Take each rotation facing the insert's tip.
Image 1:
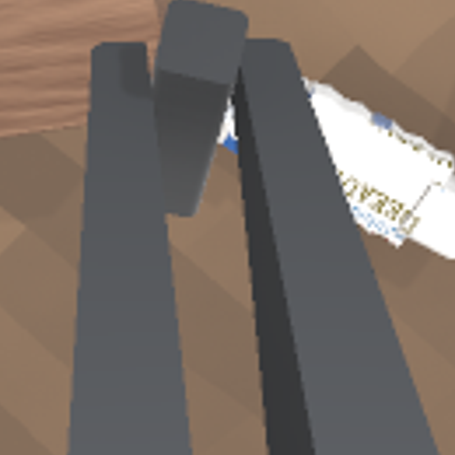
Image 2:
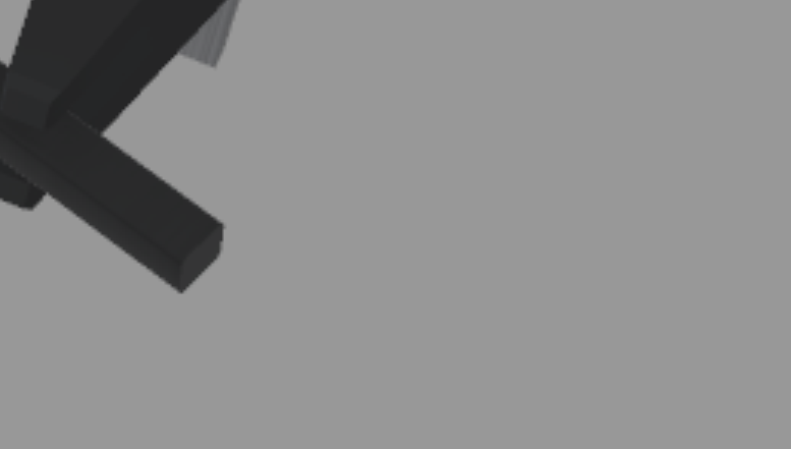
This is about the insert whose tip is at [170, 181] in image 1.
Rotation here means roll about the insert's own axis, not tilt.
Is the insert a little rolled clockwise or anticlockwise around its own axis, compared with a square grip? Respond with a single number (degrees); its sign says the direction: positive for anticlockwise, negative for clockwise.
16

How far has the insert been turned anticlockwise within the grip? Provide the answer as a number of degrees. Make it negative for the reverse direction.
16
